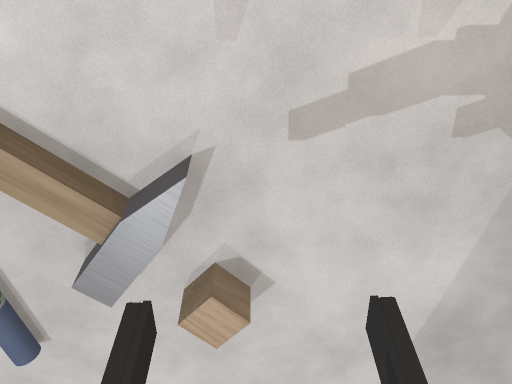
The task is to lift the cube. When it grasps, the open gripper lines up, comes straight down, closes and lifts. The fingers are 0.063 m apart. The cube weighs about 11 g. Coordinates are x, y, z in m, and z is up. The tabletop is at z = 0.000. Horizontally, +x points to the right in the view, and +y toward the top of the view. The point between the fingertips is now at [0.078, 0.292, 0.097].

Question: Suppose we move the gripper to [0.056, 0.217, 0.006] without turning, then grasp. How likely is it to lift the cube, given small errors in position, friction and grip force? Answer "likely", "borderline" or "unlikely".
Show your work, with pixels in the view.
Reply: Open fingertips: [158, 292] and [273, 289]
Their height above the table: 0.006 m
Way in: clear.
The fingers overlap it by 0.021 m from their tips.
Width at the pads: 0.037 m
Once gripped, the pads press on it head-on.
Weight: about 11 g
Center of mass: [215, 305], 0.003 m horizontally from the middle of where it's gripped
The pads can hold that.
Answer: likely

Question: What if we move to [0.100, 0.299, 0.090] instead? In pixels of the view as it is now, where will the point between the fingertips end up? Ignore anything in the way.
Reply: [331, 277]

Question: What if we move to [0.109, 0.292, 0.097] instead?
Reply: [363, 312]

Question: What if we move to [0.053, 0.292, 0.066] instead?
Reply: [187, 249]

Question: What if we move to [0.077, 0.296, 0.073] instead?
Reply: [255, 250]

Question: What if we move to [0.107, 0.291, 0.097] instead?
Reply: [357, 315]
